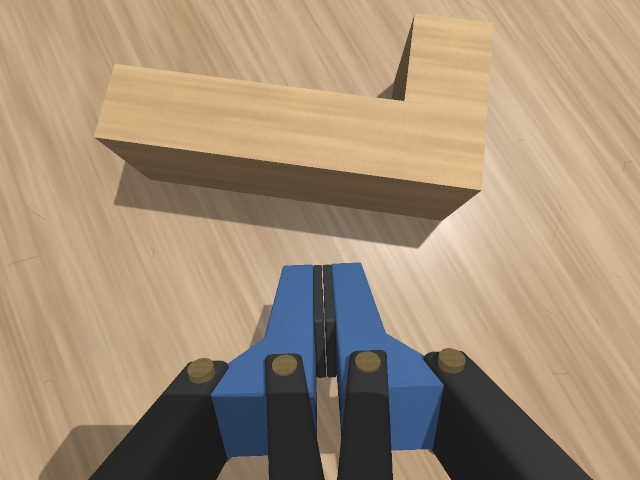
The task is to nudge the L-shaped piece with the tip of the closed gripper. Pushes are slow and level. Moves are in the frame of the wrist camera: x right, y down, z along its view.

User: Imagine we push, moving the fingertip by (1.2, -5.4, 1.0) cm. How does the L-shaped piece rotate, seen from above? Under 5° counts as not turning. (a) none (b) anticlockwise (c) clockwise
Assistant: b
